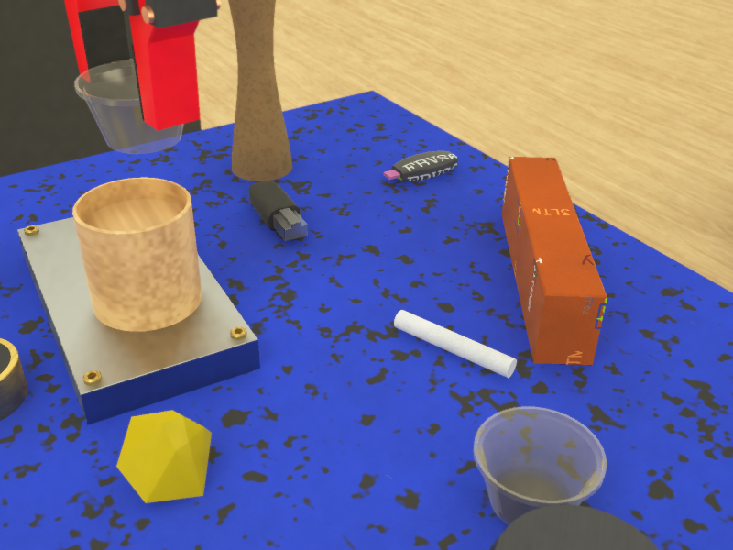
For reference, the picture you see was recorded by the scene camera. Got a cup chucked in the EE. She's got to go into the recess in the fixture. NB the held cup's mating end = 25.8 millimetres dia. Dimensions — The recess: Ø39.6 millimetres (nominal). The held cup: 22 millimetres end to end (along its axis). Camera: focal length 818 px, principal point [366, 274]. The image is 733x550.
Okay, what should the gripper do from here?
Shift the cup 7.6 mm left. Then guide it straight in.
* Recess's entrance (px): [132, 203]
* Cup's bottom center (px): [144, 138]
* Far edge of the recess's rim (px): [129, 179]
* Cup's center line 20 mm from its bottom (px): [136, 84]
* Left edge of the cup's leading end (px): [107, 142]
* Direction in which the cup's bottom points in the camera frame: [-0.01, 0.83, 0.56]
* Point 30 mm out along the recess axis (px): [120, 127]
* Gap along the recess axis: 24.0 mm
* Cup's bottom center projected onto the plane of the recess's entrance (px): [153, 198]
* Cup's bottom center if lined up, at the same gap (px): [122, 143]
